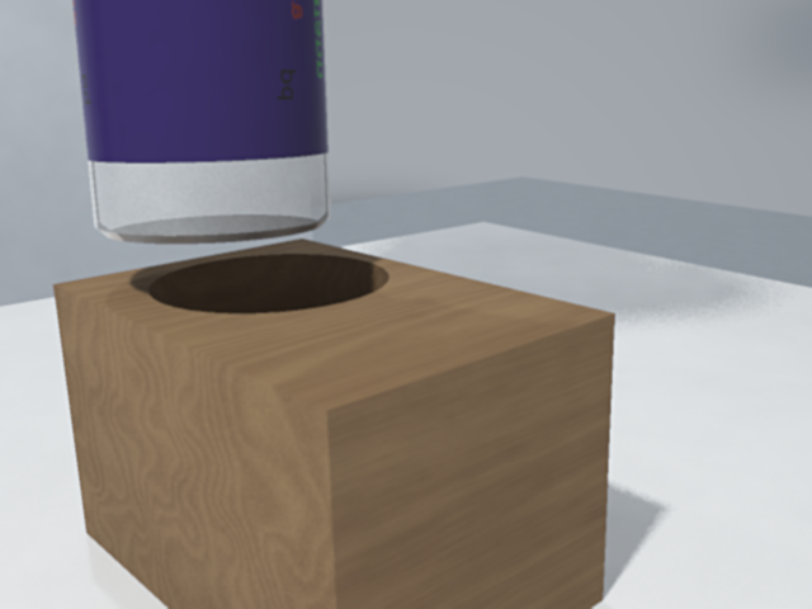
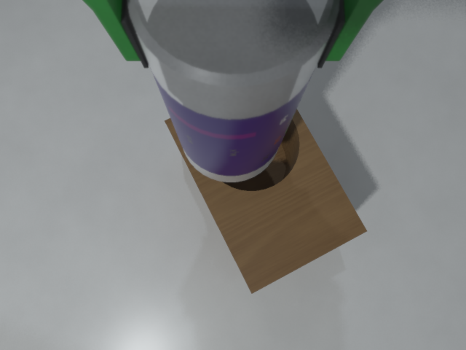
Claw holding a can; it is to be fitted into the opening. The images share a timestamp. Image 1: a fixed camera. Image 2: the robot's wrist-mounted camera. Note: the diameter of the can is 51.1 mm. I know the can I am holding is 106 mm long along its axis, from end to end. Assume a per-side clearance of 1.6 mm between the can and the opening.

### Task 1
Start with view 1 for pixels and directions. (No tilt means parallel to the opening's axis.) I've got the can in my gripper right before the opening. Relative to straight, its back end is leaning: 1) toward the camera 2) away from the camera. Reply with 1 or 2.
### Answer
2
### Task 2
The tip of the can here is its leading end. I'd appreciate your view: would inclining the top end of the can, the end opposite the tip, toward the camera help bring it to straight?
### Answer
Yes
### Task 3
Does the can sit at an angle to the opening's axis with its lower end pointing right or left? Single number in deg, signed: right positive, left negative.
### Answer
-0.6
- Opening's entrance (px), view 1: (270, 280)
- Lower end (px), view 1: (216, 227)
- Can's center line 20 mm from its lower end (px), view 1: (210, 136)
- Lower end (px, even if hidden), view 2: (230, 135)
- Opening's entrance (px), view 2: (250, 142)
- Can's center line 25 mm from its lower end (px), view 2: (230, 116)
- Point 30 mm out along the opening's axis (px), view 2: (253, 126)
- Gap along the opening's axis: 13 mm
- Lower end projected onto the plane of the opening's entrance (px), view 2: (230, 141)
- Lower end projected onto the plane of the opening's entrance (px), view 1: (220, 283)
